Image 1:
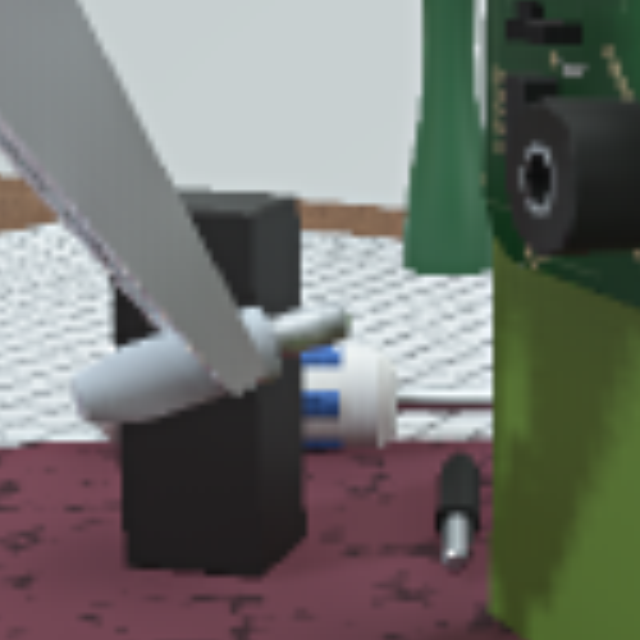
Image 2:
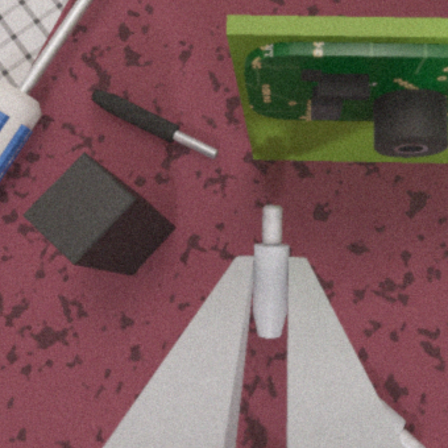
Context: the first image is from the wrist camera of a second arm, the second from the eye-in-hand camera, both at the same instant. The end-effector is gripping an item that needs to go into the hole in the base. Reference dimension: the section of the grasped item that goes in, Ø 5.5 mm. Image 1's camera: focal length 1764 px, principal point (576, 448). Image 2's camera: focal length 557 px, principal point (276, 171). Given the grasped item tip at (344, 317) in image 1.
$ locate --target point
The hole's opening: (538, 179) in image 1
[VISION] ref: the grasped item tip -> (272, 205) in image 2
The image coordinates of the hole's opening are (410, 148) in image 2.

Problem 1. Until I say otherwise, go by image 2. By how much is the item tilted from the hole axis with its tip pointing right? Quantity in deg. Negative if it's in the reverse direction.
+1

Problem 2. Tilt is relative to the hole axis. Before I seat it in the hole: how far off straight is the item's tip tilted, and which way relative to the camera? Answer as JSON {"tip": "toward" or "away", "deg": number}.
{"tip": "toward", "deg": 12}

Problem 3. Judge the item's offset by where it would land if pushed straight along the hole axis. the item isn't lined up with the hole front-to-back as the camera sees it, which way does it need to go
forward, toward the camera

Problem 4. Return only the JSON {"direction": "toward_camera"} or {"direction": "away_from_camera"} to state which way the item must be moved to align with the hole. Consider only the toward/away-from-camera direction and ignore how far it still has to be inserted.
{"direction": "toward_camera"}

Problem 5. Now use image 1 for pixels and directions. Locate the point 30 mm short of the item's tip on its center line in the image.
(123, 387)

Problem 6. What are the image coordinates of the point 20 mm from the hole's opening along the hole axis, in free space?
(375, 187)

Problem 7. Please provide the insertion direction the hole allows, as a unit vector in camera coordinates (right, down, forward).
[0.88, -0.11, 0.46]

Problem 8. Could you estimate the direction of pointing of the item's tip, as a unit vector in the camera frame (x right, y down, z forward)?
[0.87, -0.32, 0.39]

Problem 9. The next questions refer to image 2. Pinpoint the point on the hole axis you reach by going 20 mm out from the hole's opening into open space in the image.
(413, 231)

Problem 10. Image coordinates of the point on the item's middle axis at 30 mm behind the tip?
(269, 314)

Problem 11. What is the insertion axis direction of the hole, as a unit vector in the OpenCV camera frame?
[0.02, -0.97, 0.23]

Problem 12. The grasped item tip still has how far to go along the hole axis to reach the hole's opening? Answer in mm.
11 mm

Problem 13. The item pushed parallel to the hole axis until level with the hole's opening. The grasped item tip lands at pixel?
(273, 167)

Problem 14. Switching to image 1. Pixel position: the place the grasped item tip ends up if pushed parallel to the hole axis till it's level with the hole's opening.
(420, 311)

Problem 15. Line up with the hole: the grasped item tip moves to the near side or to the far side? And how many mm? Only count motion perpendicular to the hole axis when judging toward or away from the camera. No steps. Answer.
Near side, 37 mm

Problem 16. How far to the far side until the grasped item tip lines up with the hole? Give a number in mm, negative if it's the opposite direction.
-37
